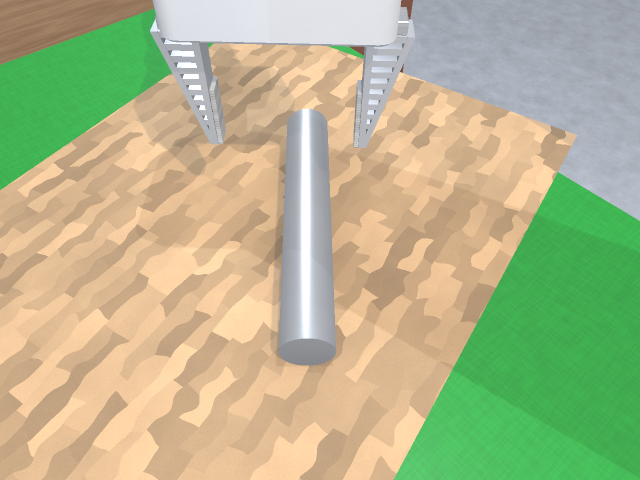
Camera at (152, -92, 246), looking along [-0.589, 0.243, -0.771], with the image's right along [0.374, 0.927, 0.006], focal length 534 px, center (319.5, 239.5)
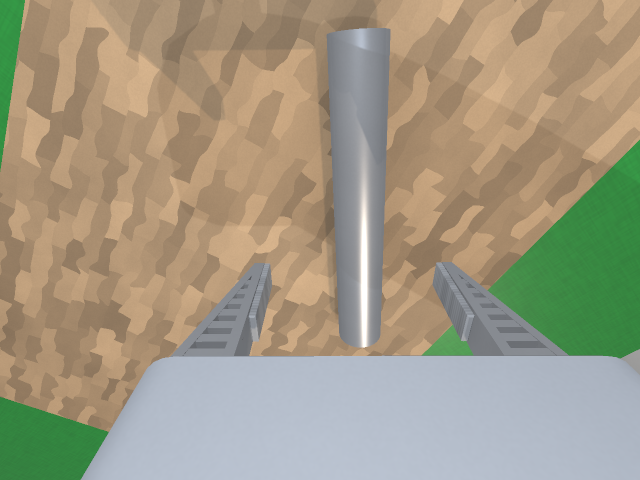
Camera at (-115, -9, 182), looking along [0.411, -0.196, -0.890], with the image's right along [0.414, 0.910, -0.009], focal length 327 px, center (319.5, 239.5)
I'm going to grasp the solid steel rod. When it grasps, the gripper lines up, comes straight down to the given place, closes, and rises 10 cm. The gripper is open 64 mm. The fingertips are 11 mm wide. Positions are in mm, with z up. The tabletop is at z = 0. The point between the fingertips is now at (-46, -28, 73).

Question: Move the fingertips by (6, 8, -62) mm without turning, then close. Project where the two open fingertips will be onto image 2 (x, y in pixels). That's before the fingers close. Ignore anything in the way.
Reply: (304, 217) and (417, 216)

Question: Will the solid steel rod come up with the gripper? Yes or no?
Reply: Yes

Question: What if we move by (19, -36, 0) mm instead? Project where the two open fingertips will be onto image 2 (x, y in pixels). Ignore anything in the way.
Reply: (219, 335) and (364, 335)
